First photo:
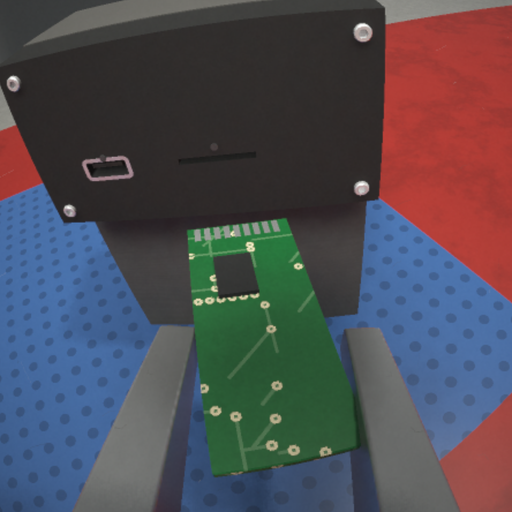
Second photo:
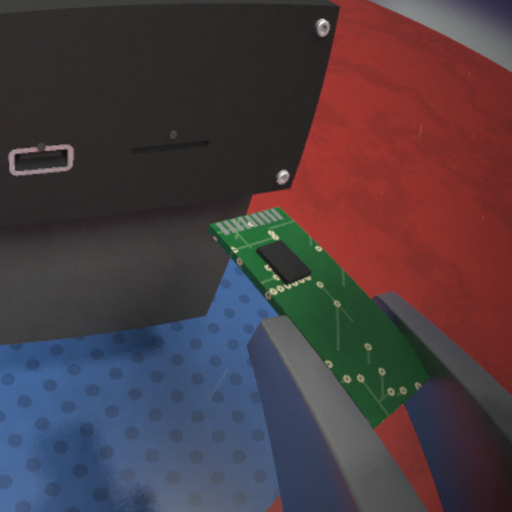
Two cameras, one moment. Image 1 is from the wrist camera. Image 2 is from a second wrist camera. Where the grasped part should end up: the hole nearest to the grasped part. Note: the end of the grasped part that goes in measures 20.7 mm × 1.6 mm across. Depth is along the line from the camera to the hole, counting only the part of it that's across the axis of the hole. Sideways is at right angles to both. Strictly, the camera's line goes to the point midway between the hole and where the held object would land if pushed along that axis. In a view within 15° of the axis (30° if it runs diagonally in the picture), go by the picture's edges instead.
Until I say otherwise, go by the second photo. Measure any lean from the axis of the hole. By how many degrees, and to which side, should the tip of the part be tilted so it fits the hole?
11° to the right

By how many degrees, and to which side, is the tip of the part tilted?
11° to the left

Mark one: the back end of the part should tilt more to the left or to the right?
left

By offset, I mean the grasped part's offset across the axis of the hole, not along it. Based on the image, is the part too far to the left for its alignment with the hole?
No

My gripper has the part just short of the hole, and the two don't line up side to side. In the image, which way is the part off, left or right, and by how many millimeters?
Right, 6.0 mm

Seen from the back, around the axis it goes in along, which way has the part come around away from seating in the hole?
Clockwise
